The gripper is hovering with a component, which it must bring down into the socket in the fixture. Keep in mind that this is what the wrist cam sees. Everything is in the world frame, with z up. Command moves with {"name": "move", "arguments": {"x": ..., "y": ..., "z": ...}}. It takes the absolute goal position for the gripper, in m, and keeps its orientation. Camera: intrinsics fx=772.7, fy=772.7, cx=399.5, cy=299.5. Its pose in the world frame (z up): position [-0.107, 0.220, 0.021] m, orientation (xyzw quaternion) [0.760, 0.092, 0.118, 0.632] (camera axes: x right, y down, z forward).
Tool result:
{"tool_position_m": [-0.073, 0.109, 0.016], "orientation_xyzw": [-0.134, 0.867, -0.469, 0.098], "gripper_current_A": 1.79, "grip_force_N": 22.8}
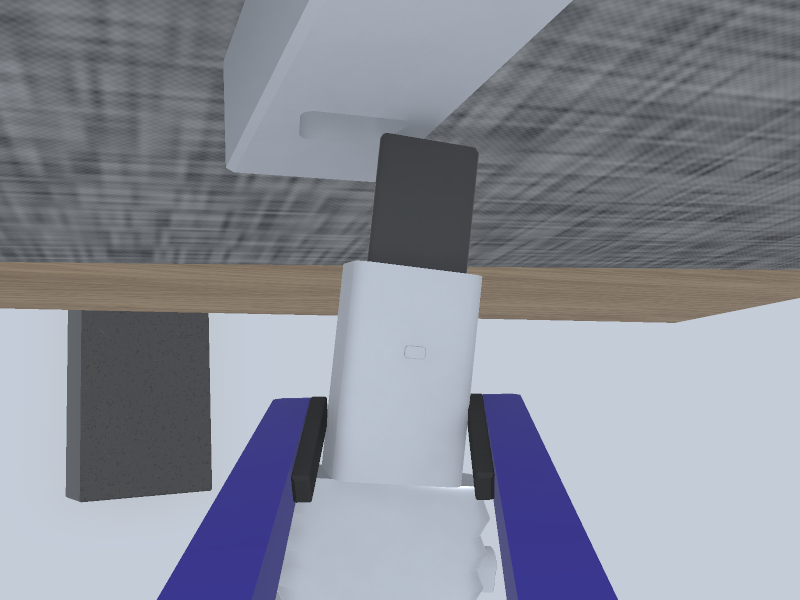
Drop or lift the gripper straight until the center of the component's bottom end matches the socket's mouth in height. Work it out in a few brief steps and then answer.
Now at [-0.073, 0.109, 0.016]
Move by [0.000, 0.000, -0.003]
x: -0.073 + 0.000 = -0.073
y: 0.109 + 0.000 = 0.109
z: 0.016 - 0.003 = 0.013
So: {"name": "move", "arguments": {"x": -0.073, "y": 0.109, "z": 0.013}}

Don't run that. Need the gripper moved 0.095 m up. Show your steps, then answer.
Now at [-0.073, 0.109, 0.016]
Move by [0.000, 0.000, 0.095]
x: -0.073 + 0.000 = -0.073
y: 0.109 + 0.000 = 0.109
z: 0.016 + 0.095 = 0.111
So: {"name": "move", "arguments": {"x": -0.073, "y": 0.109, "z": 0.111}}
